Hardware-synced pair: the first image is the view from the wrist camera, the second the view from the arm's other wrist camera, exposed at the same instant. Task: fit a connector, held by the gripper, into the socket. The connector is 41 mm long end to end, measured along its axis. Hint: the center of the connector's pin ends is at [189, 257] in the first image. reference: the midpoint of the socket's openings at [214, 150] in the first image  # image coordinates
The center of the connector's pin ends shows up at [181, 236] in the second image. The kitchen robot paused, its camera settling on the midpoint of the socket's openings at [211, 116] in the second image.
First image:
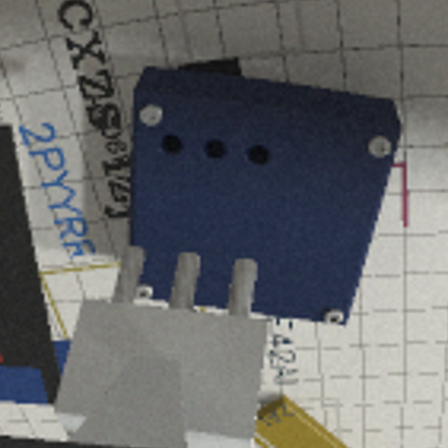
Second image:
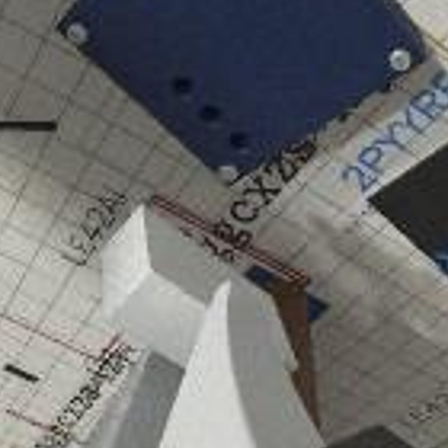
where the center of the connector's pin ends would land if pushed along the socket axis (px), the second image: [211, 118]
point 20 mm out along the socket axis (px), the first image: [207, 186]
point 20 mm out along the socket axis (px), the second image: [200, 155]
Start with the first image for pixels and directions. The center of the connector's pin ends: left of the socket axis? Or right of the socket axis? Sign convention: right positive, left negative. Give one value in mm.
-1
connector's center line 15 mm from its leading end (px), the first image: [177, 318]
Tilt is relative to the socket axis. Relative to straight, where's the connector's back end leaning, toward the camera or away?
It's leaning away from the camera.
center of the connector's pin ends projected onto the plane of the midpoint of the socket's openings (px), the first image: [211, 148]
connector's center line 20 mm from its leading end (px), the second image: [191, 283]
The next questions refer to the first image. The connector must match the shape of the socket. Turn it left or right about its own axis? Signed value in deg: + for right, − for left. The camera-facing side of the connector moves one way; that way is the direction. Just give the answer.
4
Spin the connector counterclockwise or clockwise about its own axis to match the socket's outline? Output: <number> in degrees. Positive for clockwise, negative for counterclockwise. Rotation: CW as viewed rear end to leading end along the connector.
4
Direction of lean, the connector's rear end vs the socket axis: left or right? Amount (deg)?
1° left
